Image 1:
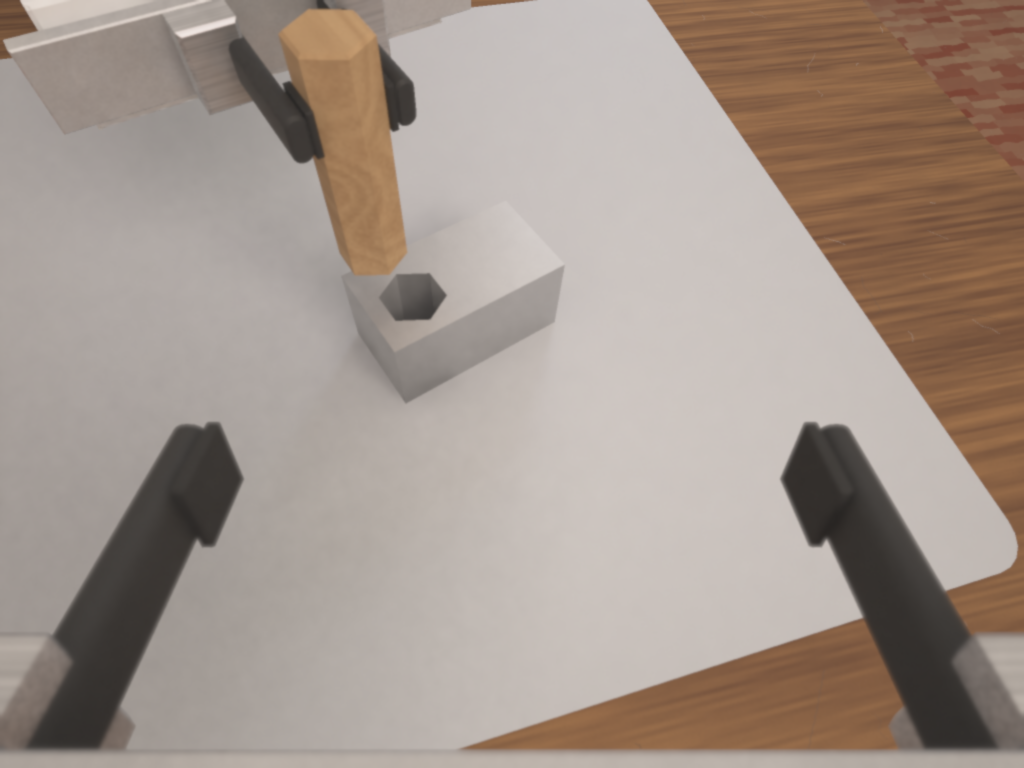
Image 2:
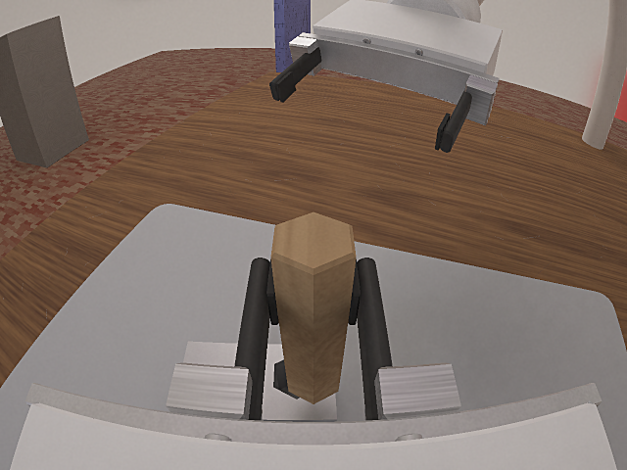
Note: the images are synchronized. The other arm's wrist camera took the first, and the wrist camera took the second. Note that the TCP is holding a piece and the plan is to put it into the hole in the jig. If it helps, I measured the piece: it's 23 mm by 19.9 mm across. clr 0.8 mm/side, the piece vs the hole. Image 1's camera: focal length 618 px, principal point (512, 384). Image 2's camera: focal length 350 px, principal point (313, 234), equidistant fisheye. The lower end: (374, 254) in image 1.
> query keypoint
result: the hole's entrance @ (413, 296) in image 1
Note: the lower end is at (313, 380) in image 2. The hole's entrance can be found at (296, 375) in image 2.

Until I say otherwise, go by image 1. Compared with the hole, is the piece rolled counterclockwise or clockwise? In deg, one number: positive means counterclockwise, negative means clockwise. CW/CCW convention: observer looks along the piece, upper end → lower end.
-1
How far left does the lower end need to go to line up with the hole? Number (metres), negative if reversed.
-0.011
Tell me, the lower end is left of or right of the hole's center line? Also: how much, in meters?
0.011 m left
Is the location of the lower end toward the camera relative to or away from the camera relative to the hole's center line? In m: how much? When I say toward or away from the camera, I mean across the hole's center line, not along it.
0.007 m away
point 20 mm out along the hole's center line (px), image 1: (407, 259)
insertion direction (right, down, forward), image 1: [-0.05, 0.50, 0.86]
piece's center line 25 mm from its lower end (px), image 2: (313, 349)
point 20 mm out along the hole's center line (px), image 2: (295, 354)
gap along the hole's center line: 0.017 m
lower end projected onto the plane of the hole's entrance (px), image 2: (313, 395)
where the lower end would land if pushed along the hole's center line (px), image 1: (380, 285)
